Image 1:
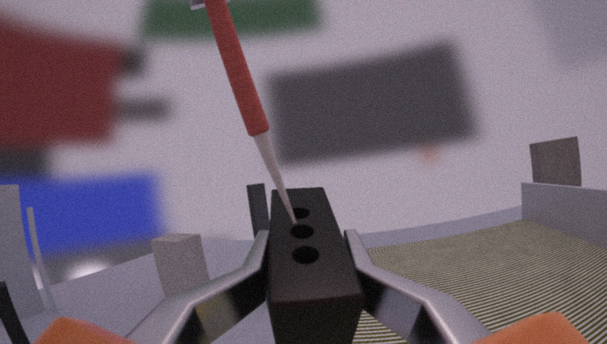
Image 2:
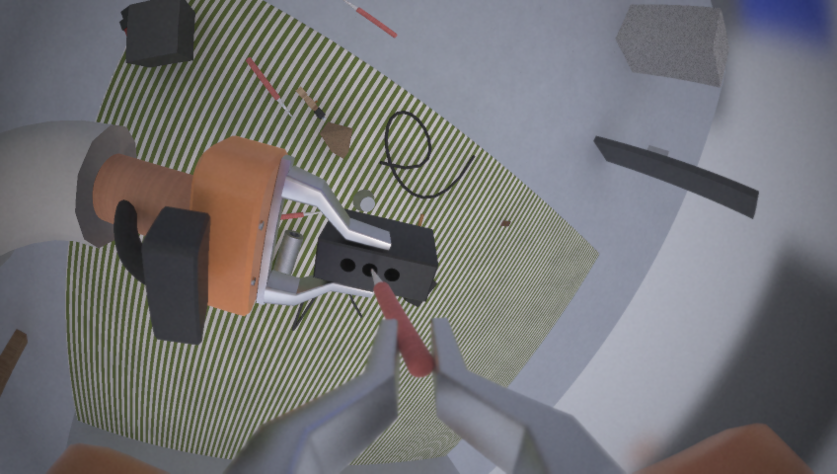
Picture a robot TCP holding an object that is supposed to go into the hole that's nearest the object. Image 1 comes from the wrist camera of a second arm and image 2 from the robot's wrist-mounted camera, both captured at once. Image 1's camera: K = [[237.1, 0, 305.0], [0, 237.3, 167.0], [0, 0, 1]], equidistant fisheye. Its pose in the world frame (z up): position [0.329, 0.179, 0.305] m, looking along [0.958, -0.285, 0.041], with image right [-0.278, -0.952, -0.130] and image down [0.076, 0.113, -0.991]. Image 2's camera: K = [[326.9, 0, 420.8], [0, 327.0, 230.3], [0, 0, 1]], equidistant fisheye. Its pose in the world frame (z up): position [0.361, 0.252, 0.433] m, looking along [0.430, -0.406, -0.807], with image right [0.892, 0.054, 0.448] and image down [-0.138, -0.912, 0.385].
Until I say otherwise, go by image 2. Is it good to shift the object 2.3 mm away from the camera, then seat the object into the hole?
No. Tilt the object's tail end 9.8 degrees left and 18.3 degrees away from the camera, pivoting on its tip. Then make that move, and push it straight in.
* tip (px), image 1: (295, 222)
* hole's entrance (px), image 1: (302, 231)
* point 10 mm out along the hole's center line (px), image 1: (301, 207)
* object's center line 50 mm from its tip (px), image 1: (242, 84)
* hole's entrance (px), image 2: (369, 270)
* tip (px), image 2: (371, 269)
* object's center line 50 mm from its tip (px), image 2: (388, 302)
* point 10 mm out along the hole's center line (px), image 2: (367, 280)
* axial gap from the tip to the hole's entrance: 3.1 mm
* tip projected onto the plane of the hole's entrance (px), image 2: (372, 267)
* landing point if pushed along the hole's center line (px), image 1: (295, 230)
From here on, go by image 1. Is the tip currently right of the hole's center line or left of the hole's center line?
left
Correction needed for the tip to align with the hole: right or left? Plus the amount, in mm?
right, 2.4 mm
